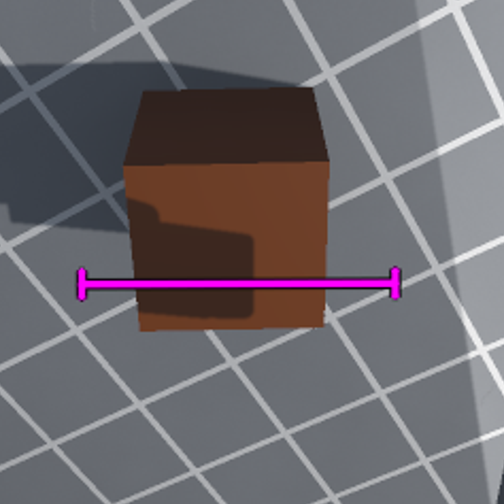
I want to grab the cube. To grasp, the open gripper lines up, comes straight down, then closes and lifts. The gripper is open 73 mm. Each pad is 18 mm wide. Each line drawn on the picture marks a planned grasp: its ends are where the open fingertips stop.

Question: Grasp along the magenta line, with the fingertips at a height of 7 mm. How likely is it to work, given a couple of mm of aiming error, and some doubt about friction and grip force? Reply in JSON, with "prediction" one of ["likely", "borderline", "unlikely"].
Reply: {"prediction": "unlikely"}
